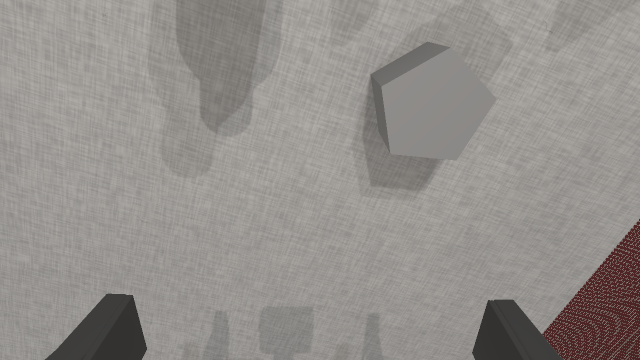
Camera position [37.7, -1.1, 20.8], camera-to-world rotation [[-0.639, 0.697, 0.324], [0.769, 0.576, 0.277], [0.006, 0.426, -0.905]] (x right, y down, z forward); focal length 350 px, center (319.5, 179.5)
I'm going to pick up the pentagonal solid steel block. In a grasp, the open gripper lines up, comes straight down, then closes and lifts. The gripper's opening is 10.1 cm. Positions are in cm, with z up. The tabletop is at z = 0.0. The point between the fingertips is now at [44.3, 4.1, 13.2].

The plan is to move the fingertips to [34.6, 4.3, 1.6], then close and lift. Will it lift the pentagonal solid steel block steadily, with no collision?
No
